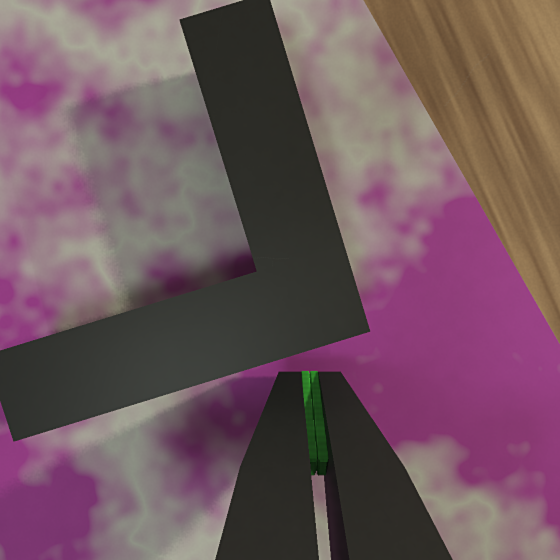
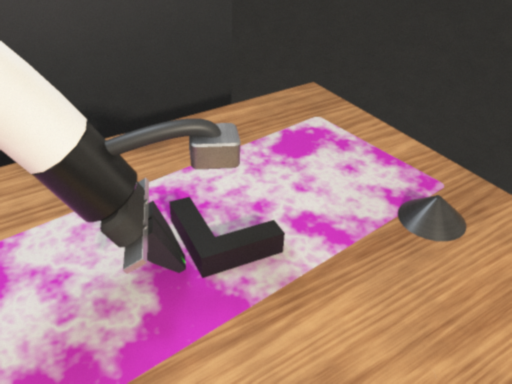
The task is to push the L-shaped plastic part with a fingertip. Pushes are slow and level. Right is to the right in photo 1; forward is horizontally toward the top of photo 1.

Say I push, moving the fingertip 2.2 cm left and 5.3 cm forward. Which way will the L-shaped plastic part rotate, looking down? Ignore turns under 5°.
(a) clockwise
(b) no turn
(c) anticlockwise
c

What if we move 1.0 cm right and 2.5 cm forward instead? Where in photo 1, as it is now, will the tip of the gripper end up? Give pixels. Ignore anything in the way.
(343, 294)
